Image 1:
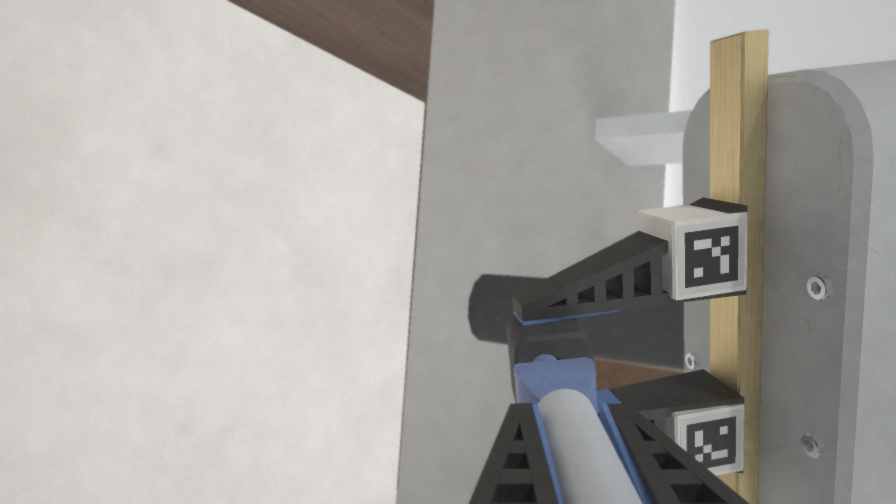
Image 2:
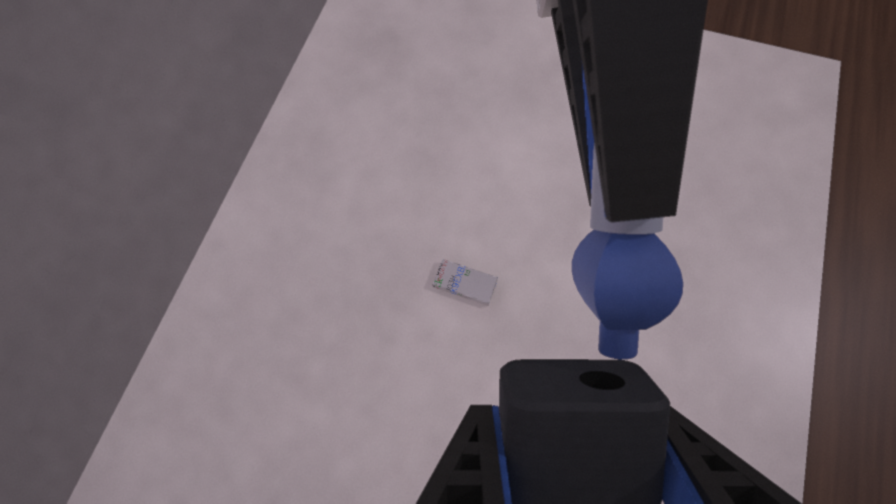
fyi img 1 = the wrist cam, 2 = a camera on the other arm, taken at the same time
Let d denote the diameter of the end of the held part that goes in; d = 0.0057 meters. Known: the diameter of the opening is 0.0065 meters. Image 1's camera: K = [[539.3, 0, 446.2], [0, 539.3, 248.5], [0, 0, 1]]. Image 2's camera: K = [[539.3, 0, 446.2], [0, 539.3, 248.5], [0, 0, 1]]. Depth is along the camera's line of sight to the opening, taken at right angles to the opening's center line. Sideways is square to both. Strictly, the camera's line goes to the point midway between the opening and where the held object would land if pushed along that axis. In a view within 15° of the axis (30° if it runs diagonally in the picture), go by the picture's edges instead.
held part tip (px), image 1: (544, 367)
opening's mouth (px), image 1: (557, 372)
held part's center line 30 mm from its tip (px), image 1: (580, 456)
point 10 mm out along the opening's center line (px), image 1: (567, 396)
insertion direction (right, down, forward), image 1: [0.01, -0.22, 0.98]
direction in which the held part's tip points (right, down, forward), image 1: [0.01, -0.22, 0.98]
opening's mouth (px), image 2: (601, 380)
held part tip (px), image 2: (617, 352)
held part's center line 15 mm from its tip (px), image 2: (623, 254)
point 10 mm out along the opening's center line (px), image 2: (605, 314)
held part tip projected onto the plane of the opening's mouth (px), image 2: (616, 371)
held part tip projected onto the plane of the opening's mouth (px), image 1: (542, 360)
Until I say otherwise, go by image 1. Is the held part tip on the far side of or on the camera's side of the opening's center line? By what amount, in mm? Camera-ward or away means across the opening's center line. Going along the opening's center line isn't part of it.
camera's side, 3.7 mm
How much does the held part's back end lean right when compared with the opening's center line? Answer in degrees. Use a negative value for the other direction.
0.0
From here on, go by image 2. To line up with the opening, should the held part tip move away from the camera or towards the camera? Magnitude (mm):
towards, 3.6 mm
